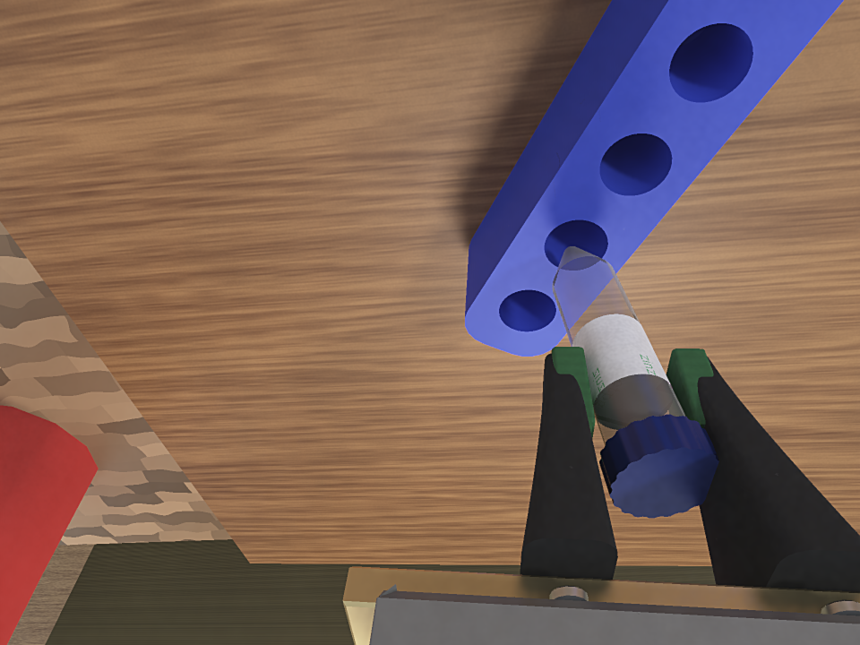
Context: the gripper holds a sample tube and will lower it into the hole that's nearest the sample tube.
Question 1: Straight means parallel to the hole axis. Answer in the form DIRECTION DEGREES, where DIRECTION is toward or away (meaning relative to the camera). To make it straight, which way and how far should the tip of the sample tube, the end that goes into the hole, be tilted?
toward 2.8
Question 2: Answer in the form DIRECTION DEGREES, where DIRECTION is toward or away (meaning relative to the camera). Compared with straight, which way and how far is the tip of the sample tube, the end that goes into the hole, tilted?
away 2.8
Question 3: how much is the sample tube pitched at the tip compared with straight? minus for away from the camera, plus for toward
-2.8°
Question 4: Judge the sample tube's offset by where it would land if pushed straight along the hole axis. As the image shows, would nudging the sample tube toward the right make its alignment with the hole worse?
No
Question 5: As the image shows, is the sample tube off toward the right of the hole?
No
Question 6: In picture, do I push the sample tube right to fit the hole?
Yes
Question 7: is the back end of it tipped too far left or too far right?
right
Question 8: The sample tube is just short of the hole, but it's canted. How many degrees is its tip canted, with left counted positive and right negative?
+8.1°
